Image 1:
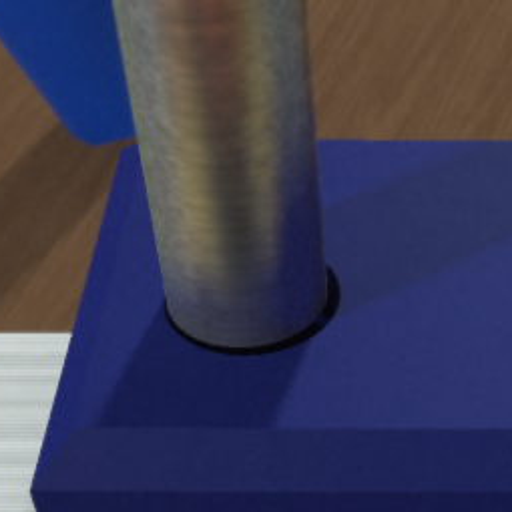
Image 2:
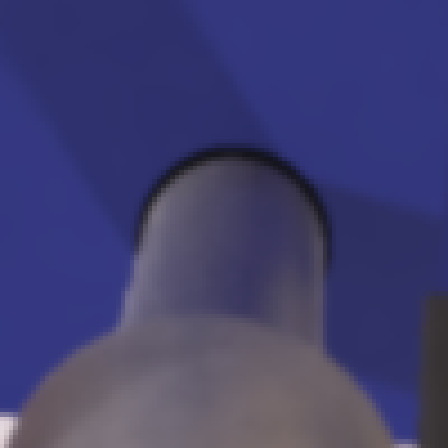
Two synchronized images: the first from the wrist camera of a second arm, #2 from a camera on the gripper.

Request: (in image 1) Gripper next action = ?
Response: It's lined up and straight, so push it straight in.
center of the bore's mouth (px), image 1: (252, 296)
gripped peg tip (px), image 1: (247, 293)
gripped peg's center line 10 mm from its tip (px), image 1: (223, 99)
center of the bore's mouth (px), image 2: (233, 242)
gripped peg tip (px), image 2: (232, 248)
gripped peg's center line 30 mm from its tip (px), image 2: (210, 437)
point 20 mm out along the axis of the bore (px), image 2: (220, 356)
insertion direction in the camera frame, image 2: [0.02, -0.31, 0.95]
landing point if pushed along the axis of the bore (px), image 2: (232, 247)
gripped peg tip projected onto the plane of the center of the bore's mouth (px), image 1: (247, 296)
